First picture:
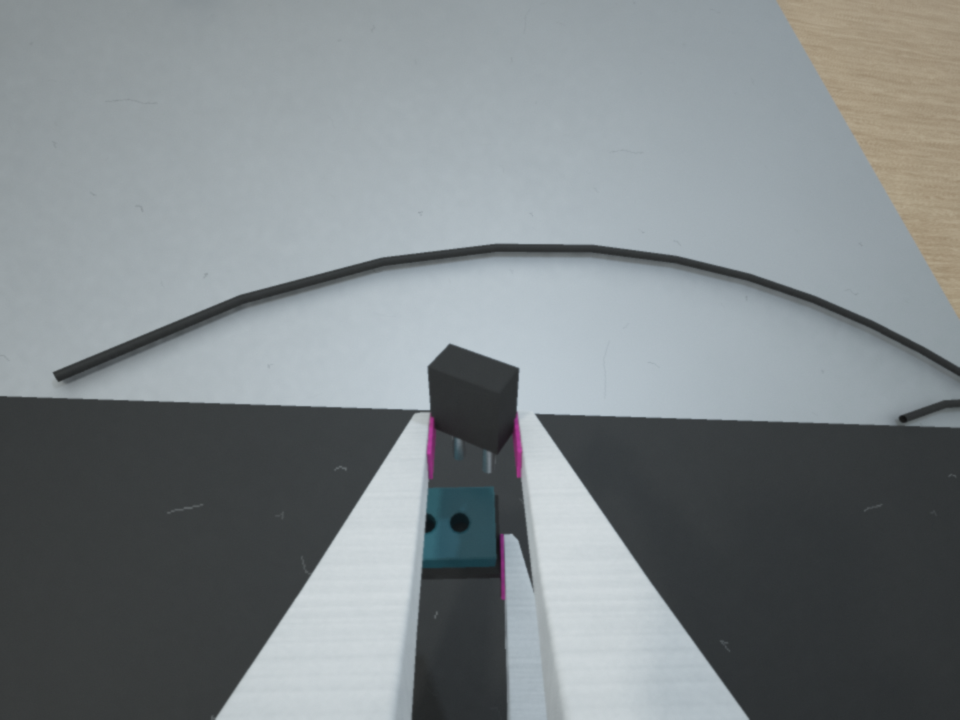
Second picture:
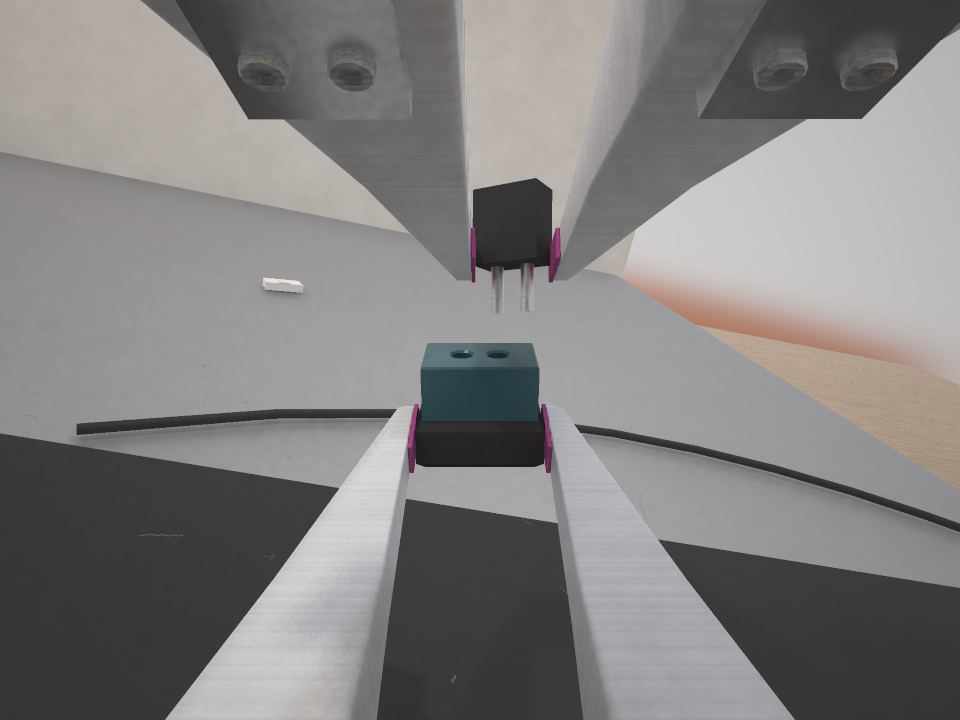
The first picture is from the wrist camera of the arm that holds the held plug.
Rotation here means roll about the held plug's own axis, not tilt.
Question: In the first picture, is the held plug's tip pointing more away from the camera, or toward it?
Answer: away

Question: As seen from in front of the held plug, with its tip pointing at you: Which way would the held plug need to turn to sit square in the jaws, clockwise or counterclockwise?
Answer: clockwise

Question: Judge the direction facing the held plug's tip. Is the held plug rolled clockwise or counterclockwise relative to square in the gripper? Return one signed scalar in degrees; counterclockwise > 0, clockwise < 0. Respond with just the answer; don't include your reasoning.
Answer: 30

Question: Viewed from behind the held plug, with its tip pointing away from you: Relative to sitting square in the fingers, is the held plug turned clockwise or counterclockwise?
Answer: clockwise
